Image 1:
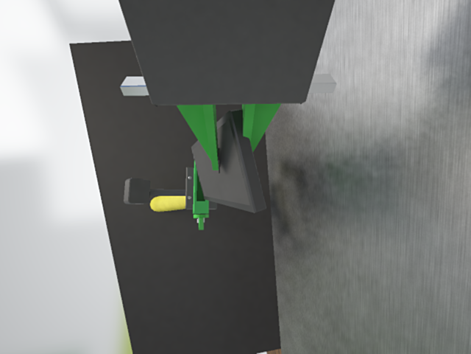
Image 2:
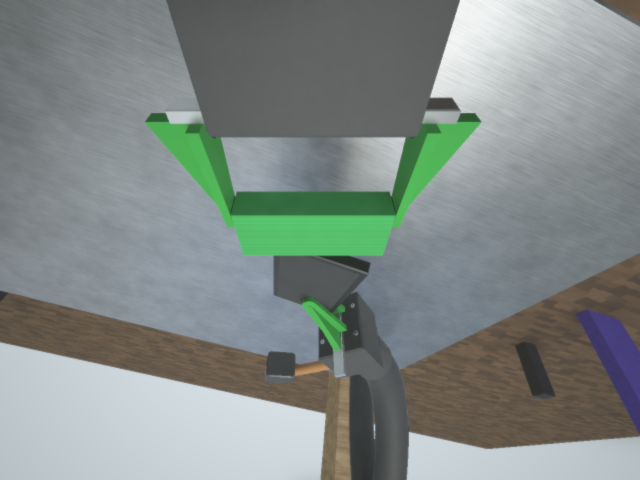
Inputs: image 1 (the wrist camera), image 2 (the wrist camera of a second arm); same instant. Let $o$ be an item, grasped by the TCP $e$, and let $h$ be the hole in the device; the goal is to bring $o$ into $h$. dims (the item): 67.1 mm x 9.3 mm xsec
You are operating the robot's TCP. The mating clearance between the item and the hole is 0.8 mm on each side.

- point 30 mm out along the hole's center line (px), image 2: (321, 269)
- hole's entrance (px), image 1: (201, 174)
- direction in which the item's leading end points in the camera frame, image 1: [-0.35, 0.05, 0.94]
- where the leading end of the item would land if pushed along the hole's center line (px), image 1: (201, 173)
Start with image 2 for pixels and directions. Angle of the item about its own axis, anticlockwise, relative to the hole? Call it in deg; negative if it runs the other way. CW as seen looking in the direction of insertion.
16.2
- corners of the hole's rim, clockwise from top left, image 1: (197, 148), (205, 148), (205, 201), (196, 201)
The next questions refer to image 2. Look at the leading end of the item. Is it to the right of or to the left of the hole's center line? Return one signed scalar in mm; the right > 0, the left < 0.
0.8
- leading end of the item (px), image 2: (322, 252)
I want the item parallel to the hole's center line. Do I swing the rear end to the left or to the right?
right
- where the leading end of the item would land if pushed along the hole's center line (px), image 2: (323, 244)
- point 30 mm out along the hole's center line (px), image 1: (201, 169)
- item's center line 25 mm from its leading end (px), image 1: (206, 171)
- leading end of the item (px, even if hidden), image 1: (201, 172)
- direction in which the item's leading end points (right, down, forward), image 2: [0.13, -0.44, -0.89]
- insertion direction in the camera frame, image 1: [-0.13, 0.18, 0.98]
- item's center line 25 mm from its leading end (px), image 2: (317, 265)
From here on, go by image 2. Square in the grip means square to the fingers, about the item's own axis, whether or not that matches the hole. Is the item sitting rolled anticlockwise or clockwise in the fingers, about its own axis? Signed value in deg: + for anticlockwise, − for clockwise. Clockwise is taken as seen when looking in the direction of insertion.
14.1
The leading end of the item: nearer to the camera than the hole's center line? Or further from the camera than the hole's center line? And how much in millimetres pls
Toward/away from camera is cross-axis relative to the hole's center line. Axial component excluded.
0.1 mm further
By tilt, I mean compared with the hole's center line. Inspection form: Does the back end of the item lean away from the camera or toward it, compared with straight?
The back end leans 12.8° away from the camera.
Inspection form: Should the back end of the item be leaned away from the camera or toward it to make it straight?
The back end should be leaned 12.8° toward the camera.
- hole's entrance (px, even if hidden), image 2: (322, 244)
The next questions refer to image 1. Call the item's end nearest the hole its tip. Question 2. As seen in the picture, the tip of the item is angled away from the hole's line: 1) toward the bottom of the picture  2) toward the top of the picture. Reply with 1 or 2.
2
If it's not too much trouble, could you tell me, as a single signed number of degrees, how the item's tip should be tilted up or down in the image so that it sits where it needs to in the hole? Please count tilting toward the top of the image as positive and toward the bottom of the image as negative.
-7.1°
